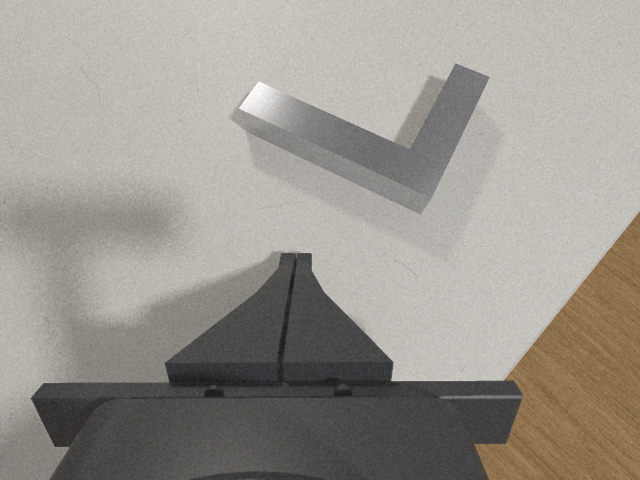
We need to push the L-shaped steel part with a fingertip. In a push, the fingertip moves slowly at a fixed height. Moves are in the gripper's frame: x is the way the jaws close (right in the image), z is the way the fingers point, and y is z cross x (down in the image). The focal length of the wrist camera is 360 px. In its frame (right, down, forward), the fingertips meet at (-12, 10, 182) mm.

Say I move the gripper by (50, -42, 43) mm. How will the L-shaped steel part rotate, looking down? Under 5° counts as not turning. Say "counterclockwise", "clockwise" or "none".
counterclockwise
